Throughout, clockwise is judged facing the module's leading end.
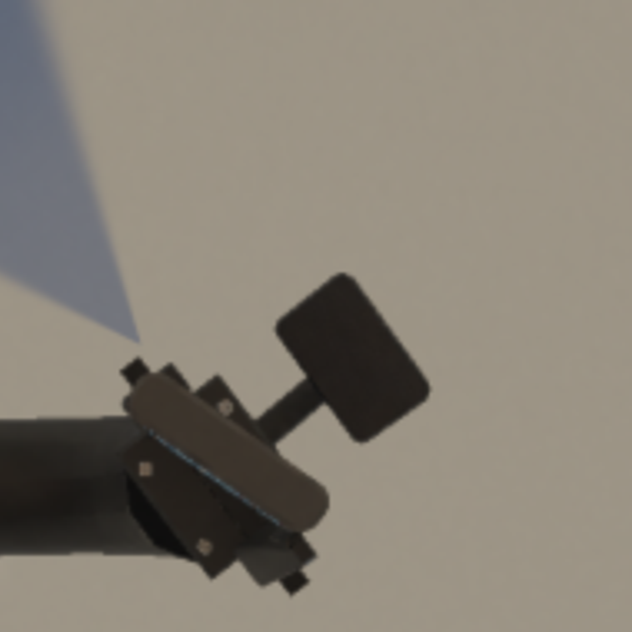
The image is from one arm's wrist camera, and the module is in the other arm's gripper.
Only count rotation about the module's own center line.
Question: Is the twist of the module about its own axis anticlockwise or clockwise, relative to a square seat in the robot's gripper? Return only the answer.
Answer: anticlockwise

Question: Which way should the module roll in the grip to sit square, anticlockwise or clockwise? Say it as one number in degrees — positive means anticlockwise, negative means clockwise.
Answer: -17

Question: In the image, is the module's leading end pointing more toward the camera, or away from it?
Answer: toward
